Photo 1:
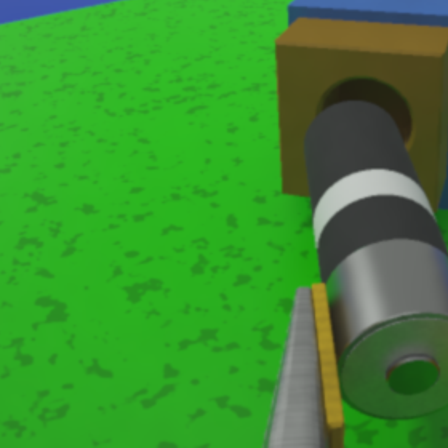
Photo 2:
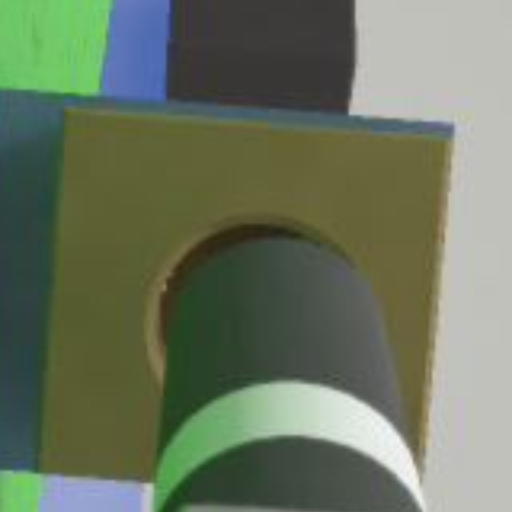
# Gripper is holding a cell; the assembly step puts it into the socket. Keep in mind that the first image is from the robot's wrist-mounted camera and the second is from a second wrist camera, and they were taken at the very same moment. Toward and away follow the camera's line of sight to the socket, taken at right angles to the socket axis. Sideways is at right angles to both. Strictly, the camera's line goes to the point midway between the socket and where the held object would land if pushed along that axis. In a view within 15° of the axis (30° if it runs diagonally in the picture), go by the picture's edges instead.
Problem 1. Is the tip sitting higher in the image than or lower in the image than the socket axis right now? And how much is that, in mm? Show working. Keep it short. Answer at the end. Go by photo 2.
Tip at [275, 336], socket at [258, 326]
Gap along the axis ≈ 12.9 mm
Pushed straight in, it lands at [269, 328]
Its miss has a component of 1.8 px toward the bottom of the picture
Scale that way ≈ 9.39 px/mm
Offset = 1.8 / 9.39 = 0.2 mm
Final answer: Lower, 0.2 mm
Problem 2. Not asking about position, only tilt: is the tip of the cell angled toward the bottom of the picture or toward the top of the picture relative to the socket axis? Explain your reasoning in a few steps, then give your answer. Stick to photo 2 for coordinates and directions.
Tip at [275, 336]
20 mm back along its center line: [281, 434]
If it were straight, that would be at [285, 352]
The difference has a component of 83.0 px toward the bottom of the picture
At about 11.69 px/mm, that's 83.0 / 11.69 = 7.1 mm
Its back end leans asin(7.1 / 20) = 21° that way, so its tip points toward the top of the picture
Final answer: Up
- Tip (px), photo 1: [351, 144]
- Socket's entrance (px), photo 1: [364, 123]
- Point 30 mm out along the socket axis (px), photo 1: [330, 187]
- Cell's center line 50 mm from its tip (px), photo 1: [388, 284]
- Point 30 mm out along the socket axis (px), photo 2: [270, 348]
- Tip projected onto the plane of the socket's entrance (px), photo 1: [365, 119]
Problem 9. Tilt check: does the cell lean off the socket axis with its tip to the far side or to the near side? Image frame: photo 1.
Far side
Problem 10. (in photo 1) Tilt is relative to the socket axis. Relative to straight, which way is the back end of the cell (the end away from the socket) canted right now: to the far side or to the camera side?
Camera side
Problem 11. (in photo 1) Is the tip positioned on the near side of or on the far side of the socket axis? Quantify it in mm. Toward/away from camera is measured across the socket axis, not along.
Near side, 1.1 mm
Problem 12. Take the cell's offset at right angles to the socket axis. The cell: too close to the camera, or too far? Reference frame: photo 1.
Too close
